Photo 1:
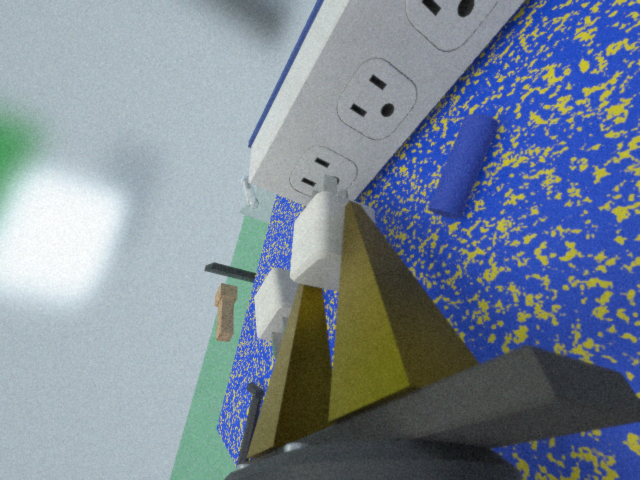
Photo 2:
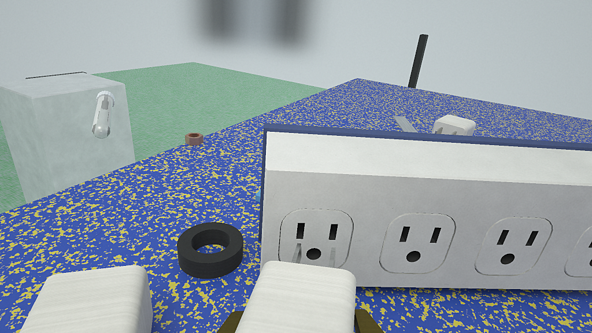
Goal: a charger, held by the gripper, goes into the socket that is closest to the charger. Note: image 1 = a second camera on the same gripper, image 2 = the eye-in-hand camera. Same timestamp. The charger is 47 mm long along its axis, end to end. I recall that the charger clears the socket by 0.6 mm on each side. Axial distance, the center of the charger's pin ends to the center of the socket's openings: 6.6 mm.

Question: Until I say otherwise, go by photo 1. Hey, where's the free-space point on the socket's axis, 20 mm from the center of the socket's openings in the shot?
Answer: (329,202)

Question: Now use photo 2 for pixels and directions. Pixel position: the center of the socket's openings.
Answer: (315,242)

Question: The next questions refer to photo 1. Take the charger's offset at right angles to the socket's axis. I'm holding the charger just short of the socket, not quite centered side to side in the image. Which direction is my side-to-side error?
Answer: Rightward.

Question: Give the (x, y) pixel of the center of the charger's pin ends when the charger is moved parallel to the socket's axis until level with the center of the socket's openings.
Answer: (331,180)

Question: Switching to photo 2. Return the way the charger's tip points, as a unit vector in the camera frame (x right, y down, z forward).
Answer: [0.20, -0.42, 0.89]

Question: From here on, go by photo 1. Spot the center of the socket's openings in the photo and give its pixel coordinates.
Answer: (324,176)

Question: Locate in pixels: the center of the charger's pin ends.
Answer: (333,187)

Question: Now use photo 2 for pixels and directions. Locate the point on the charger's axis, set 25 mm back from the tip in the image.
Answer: (304,316)

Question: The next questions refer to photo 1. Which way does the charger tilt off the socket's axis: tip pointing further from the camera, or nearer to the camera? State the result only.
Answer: Nearer

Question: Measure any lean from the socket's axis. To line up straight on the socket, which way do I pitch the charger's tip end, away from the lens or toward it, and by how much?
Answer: Away from the lens, 11.2°

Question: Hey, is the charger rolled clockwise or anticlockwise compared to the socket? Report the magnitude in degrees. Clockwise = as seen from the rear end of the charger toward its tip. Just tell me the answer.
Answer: Anticlockwise, 6.0°

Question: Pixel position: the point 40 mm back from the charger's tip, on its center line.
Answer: (333,261)

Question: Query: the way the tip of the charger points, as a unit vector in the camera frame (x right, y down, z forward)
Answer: [0.02, -0.85, 0.52]

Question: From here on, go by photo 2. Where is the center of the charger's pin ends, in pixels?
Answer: (316,262)

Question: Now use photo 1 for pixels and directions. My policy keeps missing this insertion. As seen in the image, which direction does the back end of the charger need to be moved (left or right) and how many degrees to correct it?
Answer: Right, 10.4 degrees

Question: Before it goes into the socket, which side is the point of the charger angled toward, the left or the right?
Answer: It's angled toward the right.

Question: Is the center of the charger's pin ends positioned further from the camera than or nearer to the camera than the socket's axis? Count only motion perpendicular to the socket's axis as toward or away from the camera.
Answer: Further

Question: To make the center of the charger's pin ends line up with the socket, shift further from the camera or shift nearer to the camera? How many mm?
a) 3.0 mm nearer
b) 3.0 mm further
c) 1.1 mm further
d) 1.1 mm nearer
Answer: a

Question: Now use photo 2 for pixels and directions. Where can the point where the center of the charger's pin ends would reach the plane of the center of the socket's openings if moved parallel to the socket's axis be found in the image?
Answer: (314,250)

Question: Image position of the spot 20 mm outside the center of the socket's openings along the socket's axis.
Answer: (322,280)

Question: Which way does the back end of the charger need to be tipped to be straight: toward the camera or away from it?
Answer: The back end needs to be tipped away from the camera.

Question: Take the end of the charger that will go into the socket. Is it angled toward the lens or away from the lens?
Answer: Away from the lens
